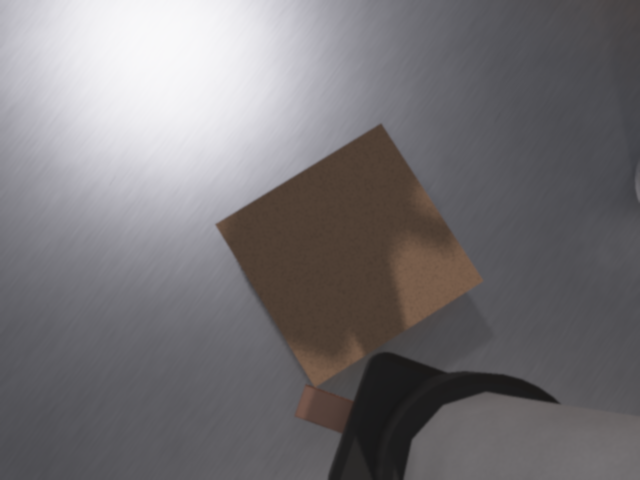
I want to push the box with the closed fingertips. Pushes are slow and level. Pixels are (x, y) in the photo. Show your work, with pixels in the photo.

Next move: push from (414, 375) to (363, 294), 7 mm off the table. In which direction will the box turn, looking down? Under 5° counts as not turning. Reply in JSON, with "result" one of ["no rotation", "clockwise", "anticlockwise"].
Center of mass: (346, 258)
Looking along the push, its line passes 1 mm left of the center of mass.
That leaves almost no lever to turn it.
Answer: {"result": "no rotation"}
